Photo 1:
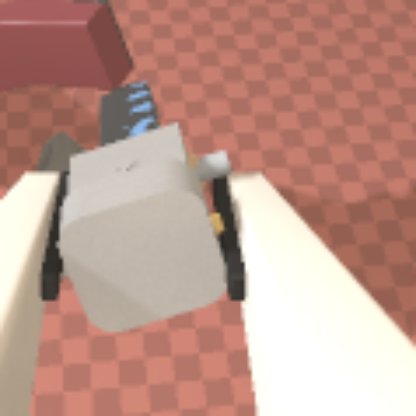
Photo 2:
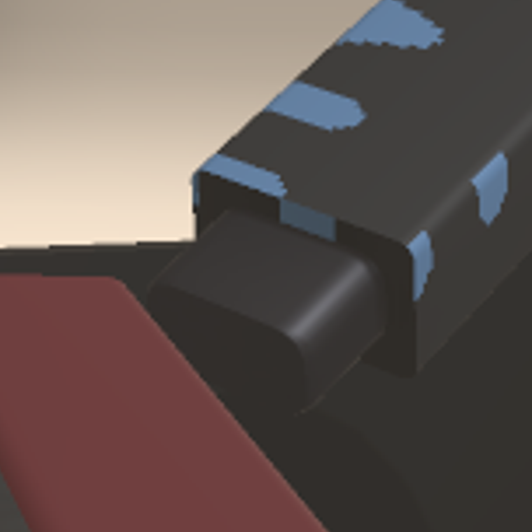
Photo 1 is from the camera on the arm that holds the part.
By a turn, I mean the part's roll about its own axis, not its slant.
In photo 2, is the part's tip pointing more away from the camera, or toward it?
Toward
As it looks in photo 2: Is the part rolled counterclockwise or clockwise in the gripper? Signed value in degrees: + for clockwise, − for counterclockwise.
18
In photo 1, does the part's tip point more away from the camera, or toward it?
Away
